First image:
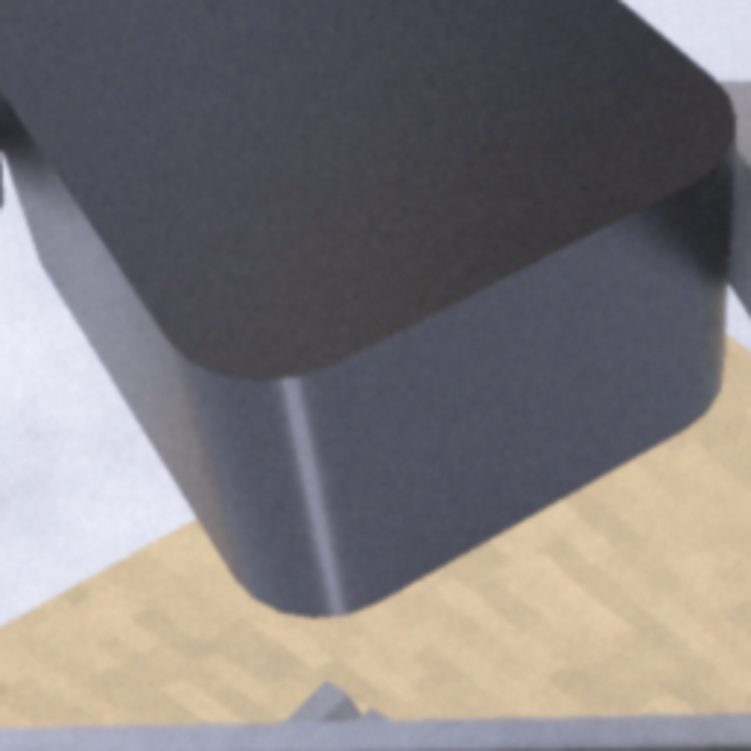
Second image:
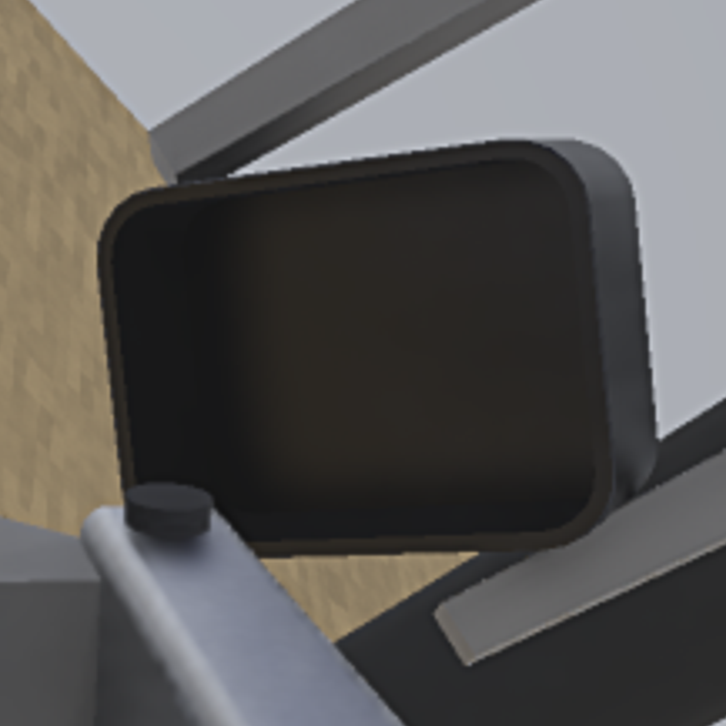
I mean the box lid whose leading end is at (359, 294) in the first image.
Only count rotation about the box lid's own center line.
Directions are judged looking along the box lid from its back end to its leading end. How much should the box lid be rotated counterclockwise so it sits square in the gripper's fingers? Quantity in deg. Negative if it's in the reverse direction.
-29
